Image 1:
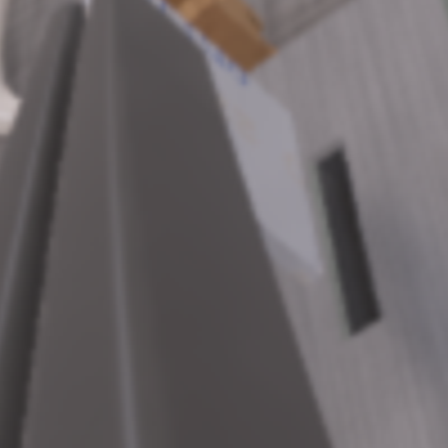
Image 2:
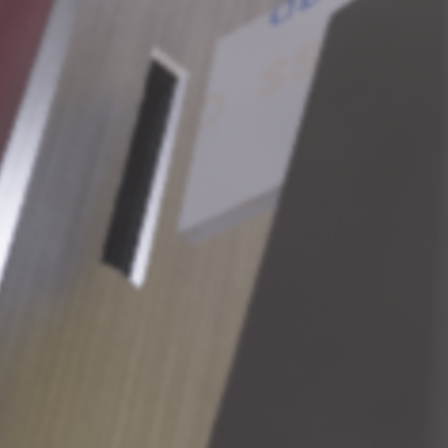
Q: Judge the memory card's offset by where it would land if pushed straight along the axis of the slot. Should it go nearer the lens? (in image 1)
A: No
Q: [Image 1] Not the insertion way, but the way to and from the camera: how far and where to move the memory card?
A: 1 mm farther from the camera
